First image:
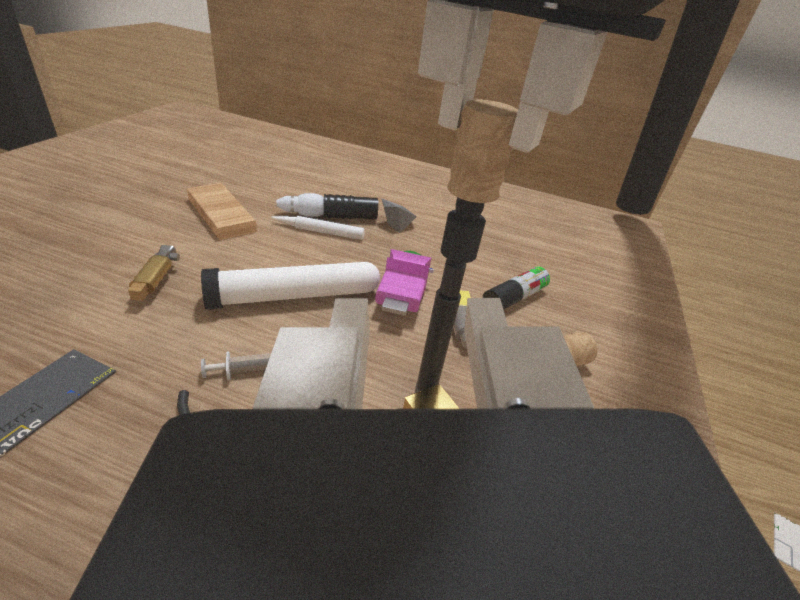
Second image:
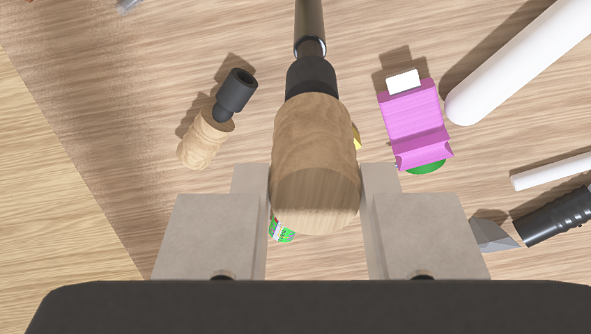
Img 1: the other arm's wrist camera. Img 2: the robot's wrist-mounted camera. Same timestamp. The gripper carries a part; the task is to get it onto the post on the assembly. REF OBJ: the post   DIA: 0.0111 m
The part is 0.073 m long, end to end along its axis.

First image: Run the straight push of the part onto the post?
Yes. It's lined up and straight, so slide it straight on.
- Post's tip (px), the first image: x=456, y=259
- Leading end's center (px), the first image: x=458, y=253
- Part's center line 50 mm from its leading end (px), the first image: x=480, y=159
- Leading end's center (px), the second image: x=310, y=78
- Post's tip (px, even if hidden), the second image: x=310, y=74
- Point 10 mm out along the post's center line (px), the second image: x=311, y=85
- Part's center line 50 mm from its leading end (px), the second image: x=313, y=153
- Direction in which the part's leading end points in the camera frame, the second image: [0.01, -0.59, 0.81]
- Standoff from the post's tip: 0.0039 m
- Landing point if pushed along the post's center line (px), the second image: x=310, y=74
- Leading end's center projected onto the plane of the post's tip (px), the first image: x=456, y=259
